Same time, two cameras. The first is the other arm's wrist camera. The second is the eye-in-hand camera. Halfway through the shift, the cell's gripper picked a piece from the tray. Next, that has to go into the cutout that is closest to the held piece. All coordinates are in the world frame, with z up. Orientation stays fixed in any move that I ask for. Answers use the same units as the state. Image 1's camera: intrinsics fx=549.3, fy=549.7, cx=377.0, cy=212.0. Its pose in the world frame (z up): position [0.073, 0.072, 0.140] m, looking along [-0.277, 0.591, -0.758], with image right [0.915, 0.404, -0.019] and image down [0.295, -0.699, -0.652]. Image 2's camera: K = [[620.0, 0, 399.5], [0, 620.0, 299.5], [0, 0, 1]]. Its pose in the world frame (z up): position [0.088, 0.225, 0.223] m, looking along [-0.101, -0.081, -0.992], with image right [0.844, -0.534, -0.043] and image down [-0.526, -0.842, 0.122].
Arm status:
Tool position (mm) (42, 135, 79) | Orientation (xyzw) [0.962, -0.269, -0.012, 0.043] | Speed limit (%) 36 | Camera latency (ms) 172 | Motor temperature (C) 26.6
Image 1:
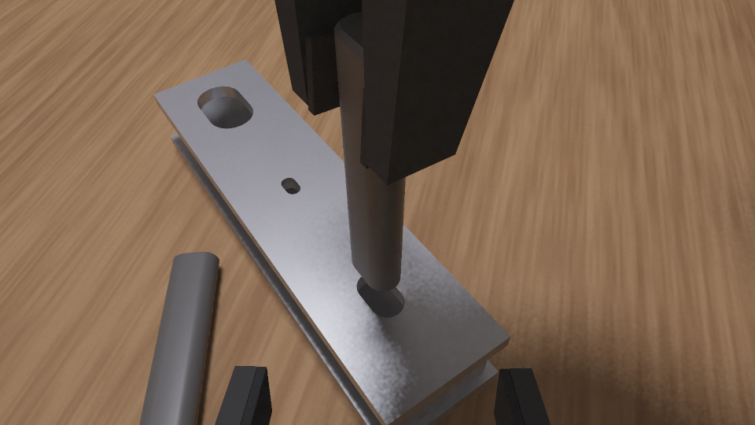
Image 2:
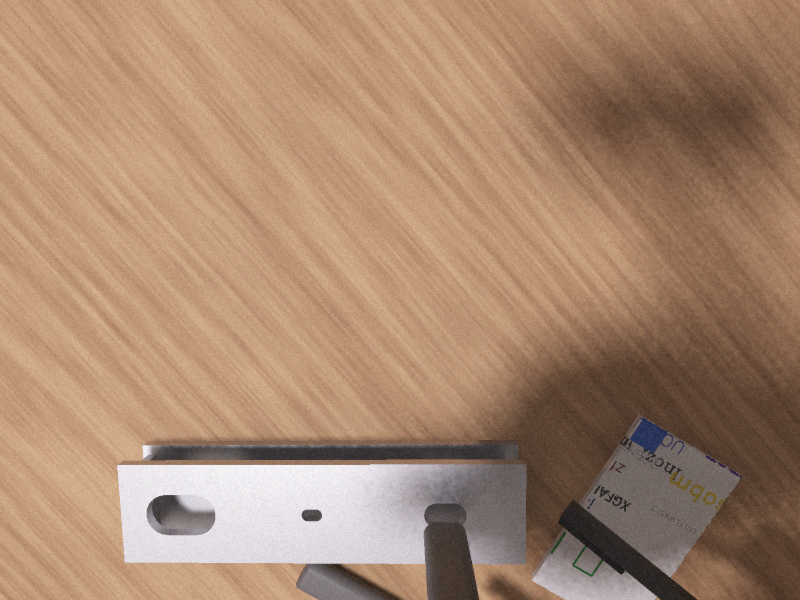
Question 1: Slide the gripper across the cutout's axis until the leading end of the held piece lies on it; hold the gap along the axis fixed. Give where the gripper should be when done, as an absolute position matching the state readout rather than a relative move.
(43, 135, 79)
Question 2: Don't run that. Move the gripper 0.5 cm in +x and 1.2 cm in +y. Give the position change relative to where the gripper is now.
(5, 12, 0)
